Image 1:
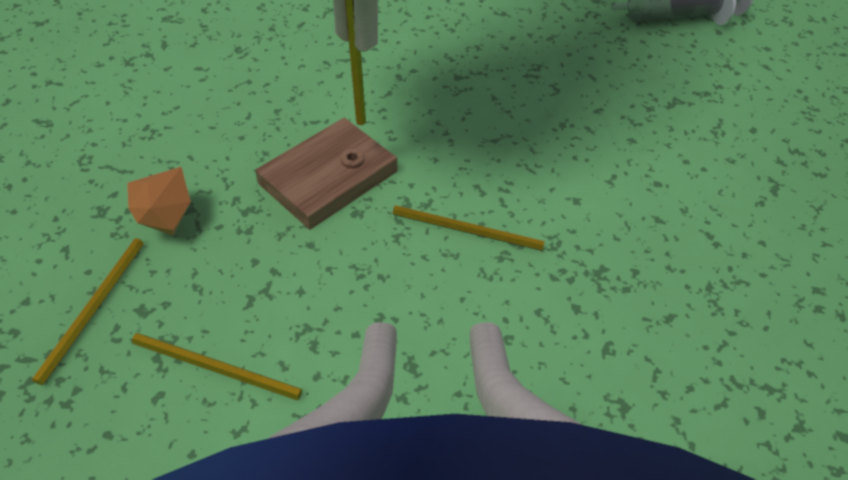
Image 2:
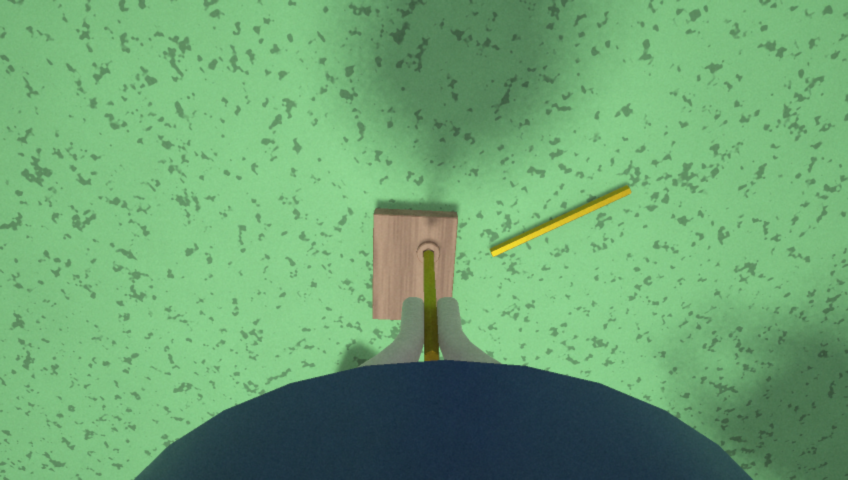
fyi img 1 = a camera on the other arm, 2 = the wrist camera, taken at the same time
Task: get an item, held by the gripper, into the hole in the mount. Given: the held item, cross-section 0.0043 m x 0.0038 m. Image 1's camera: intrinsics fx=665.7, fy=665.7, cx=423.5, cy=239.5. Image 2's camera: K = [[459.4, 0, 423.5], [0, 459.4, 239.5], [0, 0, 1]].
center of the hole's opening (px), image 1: (352, 156)
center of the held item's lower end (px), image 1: (361, 122)
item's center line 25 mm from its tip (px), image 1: (357, 73)
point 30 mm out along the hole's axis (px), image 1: (349, 98)
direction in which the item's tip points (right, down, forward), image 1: [-0.02, 0.58, 0.81]
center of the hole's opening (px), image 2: (428, 254)
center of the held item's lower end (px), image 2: (428, 254)
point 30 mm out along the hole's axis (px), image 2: (429, 286)
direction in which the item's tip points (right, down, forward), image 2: [0.00, -0.39, 0.92]
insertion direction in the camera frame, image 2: [0.00, -0.34, 0.94]
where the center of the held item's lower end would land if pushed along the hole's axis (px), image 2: (428, 241)
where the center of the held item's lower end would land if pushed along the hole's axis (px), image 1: (361, 149)
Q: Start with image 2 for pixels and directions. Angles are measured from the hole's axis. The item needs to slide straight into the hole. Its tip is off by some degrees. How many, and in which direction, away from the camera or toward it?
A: 3 degrees, toward the camera.
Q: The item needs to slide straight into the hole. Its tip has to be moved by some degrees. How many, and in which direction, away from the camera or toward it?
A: 3 degrees, away from the camera.
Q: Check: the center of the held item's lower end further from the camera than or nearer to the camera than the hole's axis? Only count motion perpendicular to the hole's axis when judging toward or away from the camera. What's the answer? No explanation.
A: nearer
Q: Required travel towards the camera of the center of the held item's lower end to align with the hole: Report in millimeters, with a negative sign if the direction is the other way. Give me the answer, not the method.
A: -5.6
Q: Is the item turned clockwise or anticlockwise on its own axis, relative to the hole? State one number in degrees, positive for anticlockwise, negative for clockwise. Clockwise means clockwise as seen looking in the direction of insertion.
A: 3
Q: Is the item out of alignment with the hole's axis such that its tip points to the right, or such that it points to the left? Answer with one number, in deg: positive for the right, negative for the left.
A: 0
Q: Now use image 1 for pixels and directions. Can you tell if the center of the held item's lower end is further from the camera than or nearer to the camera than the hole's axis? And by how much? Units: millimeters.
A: 3.8 mm further
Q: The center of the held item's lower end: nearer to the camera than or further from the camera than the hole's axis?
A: further
